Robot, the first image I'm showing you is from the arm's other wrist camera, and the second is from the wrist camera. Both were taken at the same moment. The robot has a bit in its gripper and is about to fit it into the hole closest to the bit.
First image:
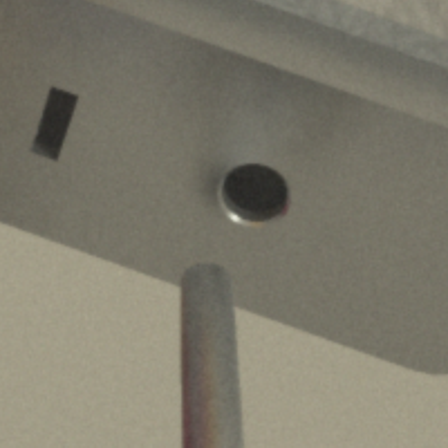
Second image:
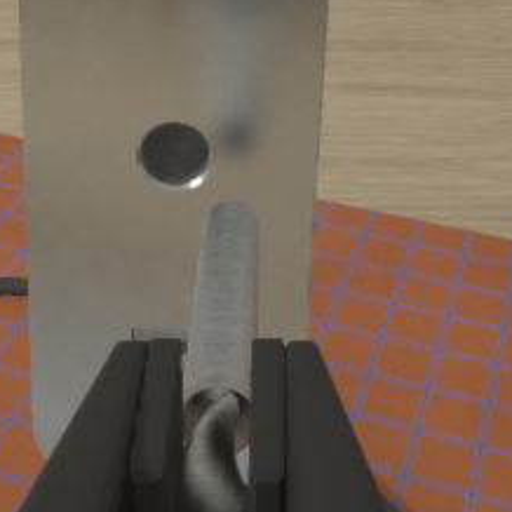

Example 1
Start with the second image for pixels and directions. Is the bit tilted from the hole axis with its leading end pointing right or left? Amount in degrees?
1° right
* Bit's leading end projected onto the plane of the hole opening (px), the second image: [233, 180]
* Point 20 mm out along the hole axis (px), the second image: [158, 262]
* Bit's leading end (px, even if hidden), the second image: [231, 224]

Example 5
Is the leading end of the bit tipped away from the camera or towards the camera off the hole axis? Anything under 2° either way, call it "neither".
Away
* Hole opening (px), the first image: [254, 195]
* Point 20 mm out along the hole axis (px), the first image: [240, 309]
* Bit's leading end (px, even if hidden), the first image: [206, 280]
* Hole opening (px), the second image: [174, 156]
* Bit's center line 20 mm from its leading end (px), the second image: [225, 321]
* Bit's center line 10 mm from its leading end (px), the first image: [208, 346]

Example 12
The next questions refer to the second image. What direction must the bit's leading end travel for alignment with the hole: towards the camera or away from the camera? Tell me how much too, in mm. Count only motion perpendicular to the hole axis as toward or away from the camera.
2.3 mm towards

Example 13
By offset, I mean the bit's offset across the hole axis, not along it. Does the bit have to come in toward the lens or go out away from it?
in
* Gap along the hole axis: 8.9 mm
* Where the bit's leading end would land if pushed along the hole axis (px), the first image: [214, 232]

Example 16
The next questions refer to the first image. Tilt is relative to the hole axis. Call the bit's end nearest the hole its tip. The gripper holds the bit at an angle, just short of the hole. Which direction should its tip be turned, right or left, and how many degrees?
Right, 8 degrees

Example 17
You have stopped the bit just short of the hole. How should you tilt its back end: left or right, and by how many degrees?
Left, 8°
